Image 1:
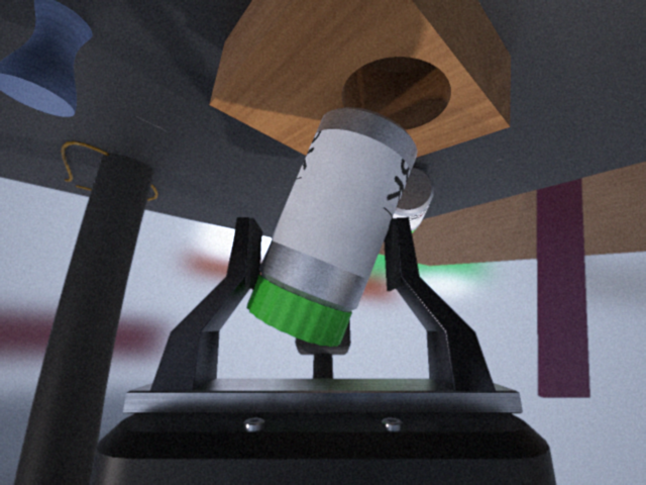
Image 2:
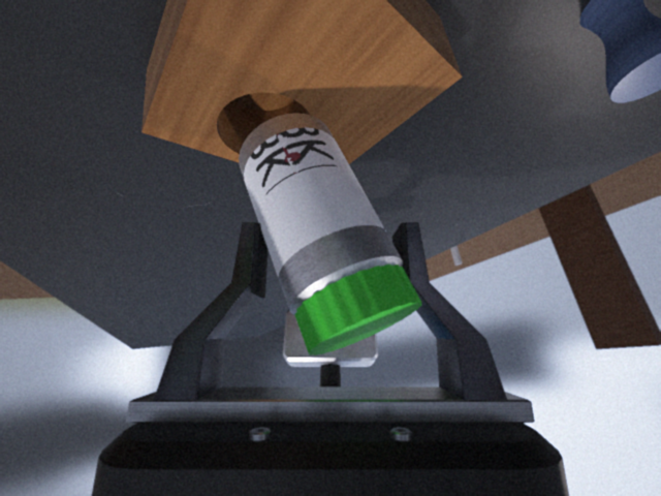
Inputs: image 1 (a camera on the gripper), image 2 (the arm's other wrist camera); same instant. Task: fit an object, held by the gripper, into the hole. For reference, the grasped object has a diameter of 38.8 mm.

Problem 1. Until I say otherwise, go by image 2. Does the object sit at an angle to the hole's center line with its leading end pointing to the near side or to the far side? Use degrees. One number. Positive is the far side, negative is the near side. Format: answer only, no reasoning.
8
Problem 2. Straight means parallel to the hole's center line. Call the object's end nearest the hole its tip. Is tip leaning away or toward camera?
away
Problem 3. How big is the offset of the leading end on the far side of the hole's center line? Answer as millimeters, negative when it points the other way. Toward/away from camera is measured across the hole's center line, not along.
-4
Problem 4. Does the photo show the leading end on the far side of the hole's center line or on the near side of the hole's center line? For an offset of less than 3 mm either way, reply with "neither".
near side
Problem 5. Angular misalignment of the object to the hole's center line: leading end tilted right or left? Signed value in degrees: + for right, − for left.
-13
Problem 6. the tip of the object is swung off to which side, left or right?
left
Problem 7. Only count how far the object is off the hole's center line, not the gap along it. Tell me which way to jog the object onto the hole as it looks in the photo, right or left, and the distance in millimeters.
Left, 7 millimeters
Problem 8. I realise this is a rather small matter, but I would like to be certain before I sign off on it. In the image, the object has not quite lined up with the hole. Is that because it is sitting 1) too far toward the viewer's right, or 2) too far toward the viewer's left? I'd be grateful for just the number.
1
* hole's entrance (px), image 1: [393, 100]
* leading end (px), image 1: [369, 136]
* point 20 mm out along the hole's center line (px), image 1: [389, 147]
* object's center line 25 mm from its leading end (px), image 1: [345, 195]
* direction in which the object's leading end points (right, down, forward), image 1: [0.38, -0.92, 0.07]
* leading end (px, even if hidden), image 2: [286, 152]
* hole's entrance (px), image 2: [267, 131]
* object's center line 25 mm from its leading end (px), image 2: [307, 199]
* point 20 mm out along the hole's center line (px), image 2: [270, 170]
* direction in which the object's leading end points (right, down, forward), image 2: [-0.38, -0.83, 0.41]
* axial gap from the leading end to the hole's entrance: 14 mm
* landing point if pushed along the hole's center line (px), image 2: [282, 123]
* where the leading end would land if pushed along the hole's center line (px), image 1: [373, 103]
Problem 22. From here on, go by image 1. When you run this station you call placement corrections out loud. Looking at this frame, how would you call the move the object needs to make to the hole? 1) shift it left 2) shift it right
2
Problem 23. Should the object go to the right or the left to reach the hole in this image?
The right
